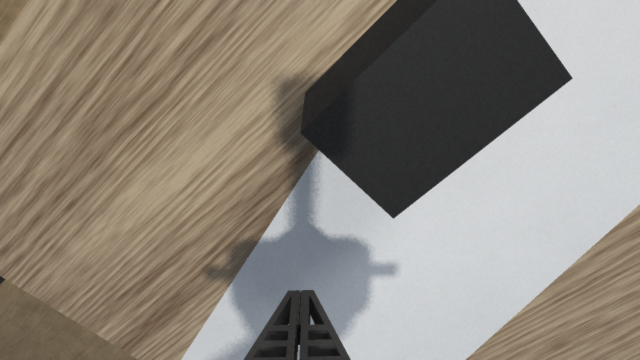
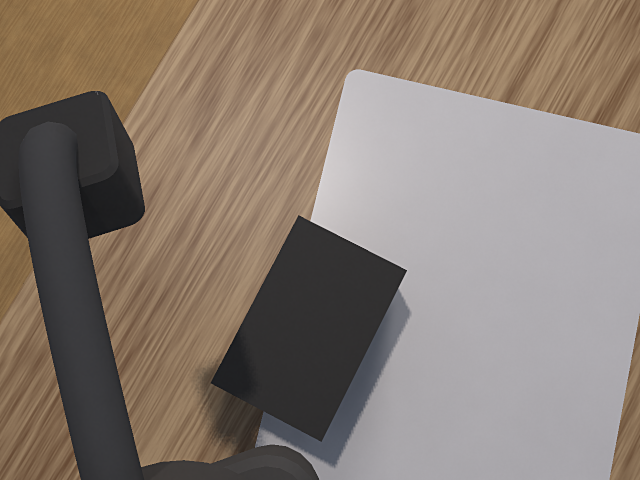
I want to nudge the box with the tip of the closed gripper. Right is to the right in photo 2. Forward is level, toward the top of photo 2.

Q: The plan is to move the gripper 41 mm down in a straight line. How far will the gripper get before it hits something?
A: All the way
